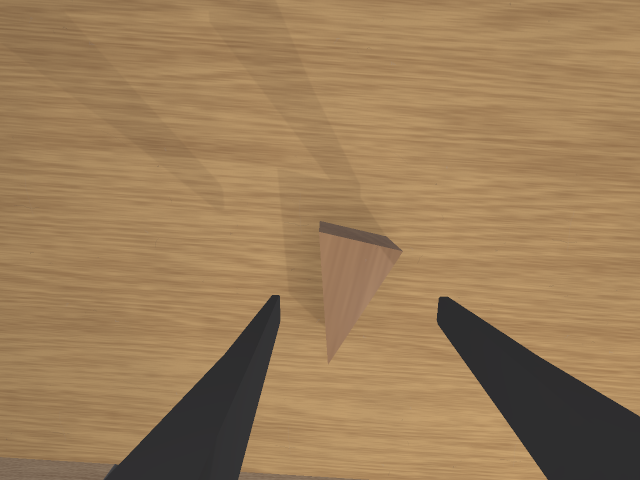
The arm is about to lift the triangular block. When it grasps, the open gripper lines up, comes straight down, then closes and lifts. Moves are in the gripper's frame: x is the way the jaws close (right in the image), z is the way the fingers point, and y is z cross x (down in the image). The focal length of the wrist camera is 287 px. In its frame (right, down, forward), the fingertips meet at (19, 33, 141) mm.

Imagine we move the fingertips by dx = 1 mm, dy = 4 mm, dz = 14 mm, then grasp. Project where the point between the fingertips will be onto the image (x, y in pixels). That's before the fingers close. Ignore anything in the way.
(357, 303)

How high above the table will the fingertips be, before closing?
47 mm

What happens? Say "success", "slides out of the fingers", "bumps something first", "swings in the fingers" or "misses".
misses
